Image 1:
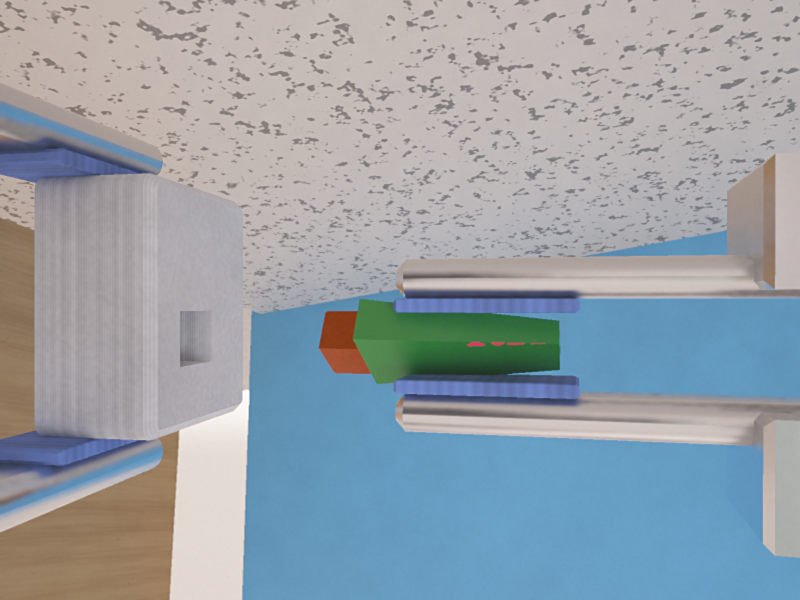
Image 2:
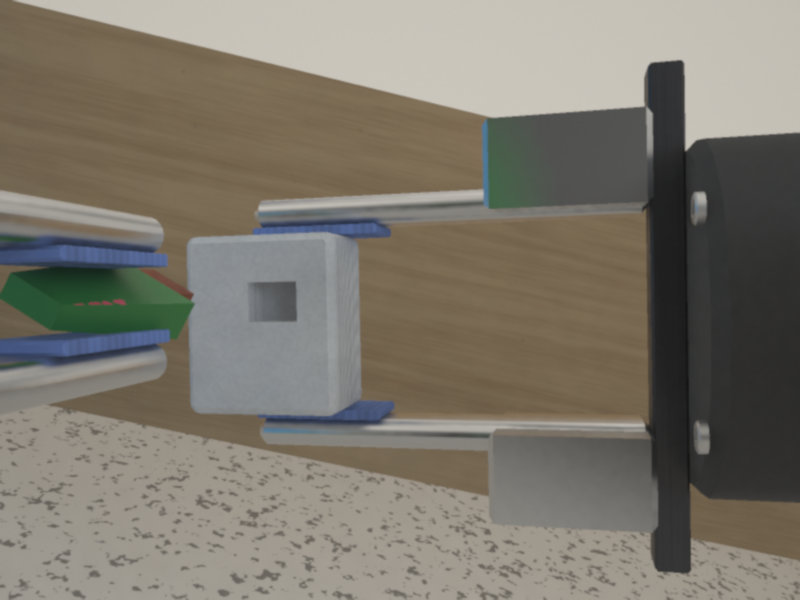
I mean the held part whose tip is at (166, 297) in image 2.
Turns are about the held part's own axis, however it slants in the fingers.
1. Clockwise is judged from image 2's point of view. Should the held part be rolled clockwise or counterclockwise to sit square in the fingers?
Counterclockwise
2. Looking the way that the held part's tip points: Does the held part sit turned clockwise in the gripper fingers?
Yes
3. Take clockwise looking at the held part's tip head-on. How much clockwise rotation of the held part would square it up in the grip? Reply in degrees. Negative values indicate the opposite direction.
30
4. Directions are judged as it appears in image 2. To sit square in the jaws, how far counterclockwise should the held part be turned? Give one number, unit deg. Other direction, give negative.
30
